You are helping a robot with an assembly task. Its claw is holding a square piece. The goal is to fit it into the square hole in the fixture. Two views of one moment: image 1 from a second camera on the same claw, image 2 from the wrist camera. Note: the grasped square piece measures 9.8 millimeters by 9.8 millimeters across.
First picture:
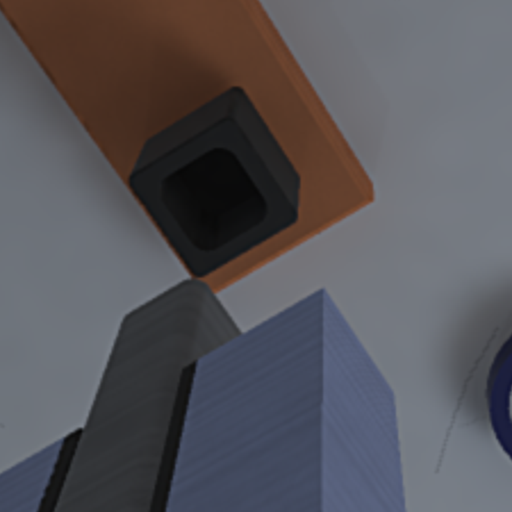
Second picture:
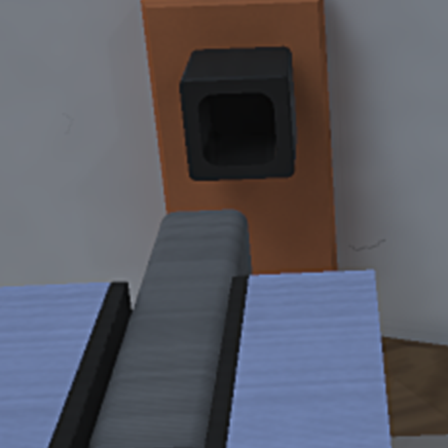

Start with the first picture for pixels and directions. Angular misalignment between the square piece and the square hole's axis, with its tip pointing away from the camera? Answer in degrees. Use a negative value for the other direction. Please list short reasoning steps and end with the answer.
If it were straight, the square piece would be seen about 24° from end-on
It's seen about 24° from end-on
Its rear end leans 24 - 24 = 0°
=> 0

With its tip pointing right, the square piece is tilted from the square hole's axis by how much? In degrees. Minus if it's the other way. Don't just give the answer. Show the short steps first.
Tip at [185, 335]
30 mm back along its center line: [149, 487]
If it were straight, that would be at [149, 488]
The difference has a component of 0.0 px left
At about 13.06 px/mm, that's 0.0 / 13.06 = 0.0 mm
Its rear end leans asin(0.0 / 30) = 0° that way
=> 0

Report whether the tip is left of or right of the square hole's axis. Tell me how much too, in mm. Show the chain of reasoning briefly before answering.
Tip at [185, 335], square hole at [213, 200]
Gap along the axis ≈ 43.6 mm
Pushed straight in, it lands at [218, 199]
Its miss has a component of 4.3 px right
Scale that way ≈ 8.03 px/mm
Offset = 4.3 / 8.03 = 0.5 mm
=> right, 0.5 mm
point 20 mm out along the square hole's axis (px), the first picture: [200, 254]
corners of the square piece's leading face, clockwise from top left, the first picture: [114, 320], [198, 270], [255, 350], [173, 397]
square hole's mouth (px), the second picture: [237, 129]
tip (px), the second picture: [207, 249]
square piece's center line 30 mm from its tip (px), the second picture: [177, 383]
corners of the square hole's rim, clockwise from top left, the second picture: [196, 94], [272, 91], [278, 163], [203, 167]
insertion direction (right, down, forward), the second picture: [-0.06, -0.45, 0.89]
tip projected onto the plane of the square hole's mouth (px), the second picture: [233, 128]
